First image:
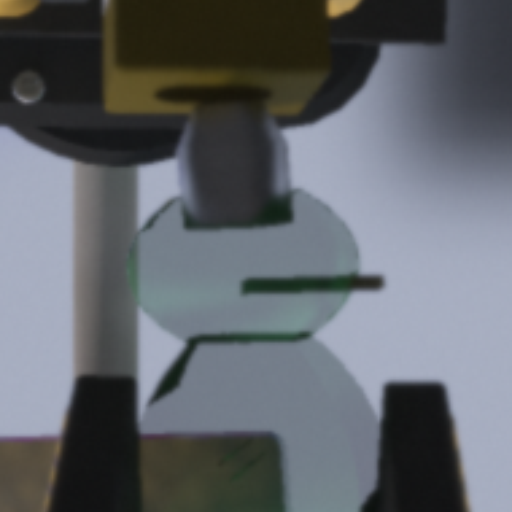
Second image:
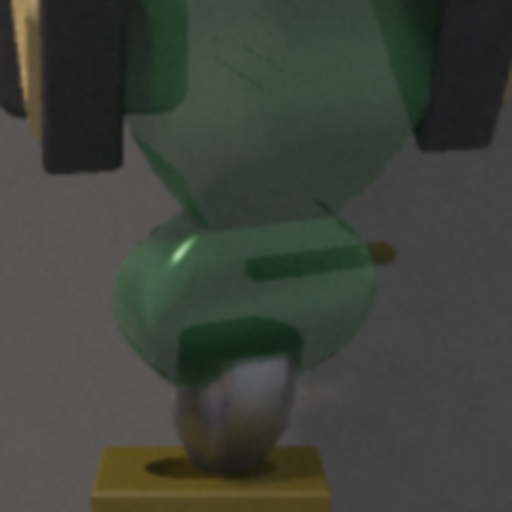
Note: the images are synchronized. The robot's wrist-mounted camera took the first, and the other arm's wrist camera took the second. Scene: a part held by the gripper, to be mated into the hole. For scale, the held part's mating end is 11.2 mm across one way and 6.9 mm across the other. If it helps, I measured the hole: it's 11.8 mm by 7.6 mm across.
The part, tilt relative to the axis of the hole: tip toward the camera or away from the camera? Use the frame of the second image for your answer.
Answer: Away
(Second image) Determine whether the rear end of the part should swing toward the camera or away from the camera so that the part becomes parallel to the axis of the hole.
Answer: Away
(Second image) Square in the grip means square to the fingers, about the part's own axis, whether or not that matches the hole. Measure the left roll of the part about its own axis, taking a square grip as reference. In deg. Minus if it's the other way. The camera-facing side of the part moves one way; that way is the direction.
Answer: -19
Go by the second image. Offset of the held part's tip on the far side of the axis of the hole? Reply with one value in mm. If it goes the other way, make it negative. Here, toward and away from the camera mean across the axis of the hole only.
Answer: 0.0
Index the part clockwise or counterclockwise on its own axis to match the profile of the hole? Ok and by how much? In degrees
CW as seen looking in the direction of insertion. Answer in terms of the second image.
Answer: Clockwise, 30°
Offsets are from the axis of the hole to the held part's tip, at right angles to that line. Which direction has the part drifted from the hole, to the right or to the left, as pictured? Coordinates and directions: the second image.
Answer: It has drifted to the right.
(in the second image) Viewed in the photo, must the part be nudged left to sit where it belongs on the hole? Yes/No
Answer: Yes
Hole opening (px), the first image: (213, 94)
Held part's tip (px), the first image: (227, 102)
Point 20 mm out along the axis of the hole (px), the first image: (217, 298)
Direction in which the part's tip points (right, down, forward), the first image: [-0.08, -0.99, -0.11]
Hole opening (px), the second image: (210, 467)
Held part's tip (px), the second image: (226, 459)
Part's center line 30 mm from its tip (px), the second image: (267, 135)
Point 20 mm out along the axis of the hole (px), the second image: (210, 242)
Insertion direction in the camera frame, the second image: [0.00, 0.96, 0.27]
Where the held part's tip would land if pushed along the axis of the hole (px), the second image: (226, 467)
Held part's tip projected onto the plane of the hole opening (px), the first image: (227, 95)
